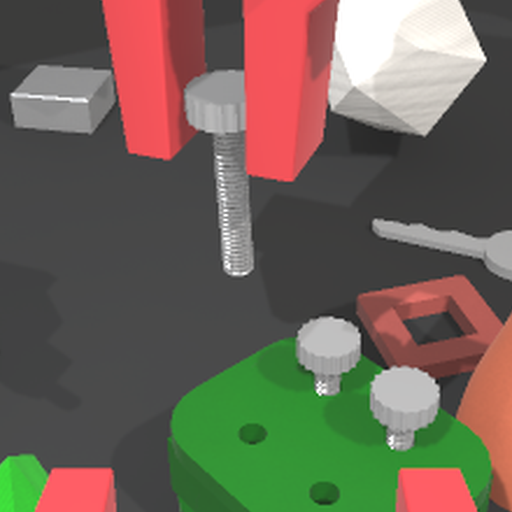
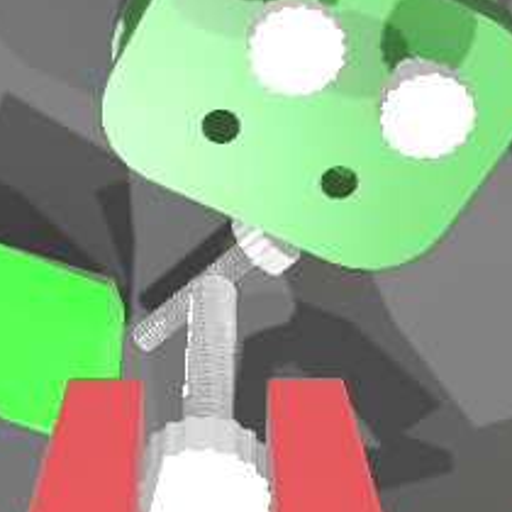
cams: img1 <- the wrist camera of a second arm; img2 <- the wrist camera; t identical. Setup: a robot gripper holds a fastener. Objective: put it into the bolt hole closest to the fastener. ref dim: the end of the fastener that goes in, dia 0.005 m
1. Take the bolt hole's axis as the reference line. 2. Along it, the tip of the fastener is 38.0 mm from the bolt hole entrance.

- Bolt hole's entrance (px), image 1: (252, 433)
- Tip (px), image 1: (238, 268)
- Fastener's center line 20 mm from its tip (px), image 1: (230, 158)
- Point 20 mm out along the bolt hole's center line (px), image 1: (250, 351)
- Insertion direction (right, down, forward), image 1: [0.02, 0.80, 0.59]
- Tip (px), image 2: (213, 291)
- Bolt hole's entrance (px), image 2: (220, 126)
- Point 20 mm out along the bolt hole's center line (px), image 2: (222, 201)
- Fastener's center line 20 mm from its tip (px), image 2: (208, 412)
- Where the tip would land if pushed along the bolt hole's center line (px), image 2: (211, 131)
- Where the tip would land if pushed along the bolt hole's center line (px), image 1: (244, 435)
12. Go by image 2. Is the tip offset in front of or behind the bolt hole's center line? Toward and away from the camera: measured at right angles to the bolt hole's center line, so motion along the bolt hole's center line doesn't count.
Behind
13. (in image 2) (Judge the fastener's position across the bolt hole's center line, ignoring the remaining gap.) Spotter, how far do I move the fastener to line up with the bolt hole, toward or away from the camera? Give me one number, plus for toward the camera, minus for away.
+0.8 mm
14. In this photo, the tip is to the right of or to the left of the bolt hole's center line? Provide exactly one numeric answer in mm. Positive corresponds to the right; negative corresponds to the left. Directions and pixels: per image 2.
-1.3
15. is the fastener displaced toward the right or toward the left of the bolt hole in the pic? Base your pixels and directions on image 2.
toward the left
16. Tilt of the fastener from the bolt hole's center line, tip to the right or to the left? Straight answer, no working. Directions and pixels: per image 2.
Right
